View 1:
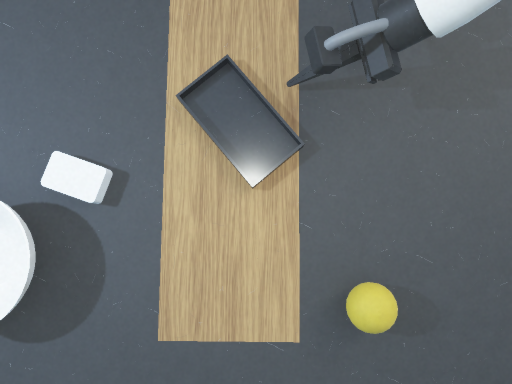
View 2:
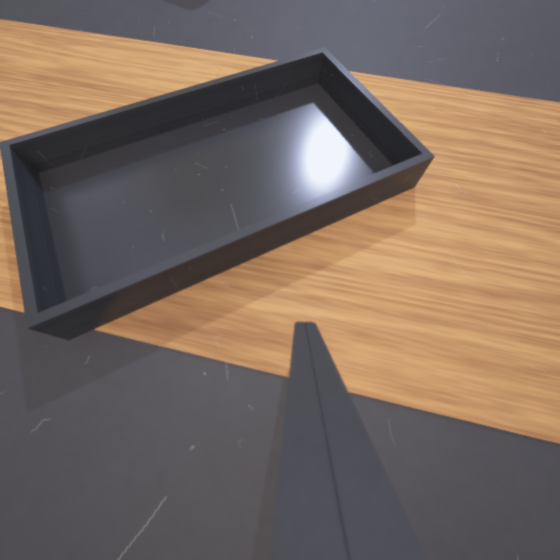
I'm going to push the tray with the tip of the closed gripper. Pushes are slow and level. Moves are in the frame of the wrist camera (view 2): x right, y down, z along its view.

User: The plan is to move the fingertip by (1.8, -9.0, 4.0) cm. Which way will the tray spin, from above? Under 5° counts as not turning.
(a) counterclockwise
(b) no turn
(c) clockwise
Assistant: a

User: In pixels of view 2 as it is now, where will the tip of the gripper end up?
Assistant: (332, 139)

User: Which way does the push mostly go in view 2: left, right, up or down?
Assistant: up

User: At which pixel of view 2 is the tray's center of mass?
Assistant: (222, 173)

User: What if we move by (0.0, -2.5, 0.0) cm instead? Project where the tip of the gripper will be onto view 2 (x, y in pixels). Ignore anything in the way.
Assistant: (304, 258)

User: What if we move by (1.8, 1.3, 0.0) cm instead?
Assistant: (353, 361)

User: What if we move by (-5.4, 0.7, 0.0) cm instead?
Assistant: (160, 343)

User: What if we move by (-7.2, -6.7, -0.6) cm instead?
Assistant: (102, 138)

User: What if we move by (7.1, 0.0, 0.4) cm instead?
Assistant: (485, 323)

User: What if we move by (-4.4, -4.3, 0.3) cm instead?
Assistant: (190, 211)
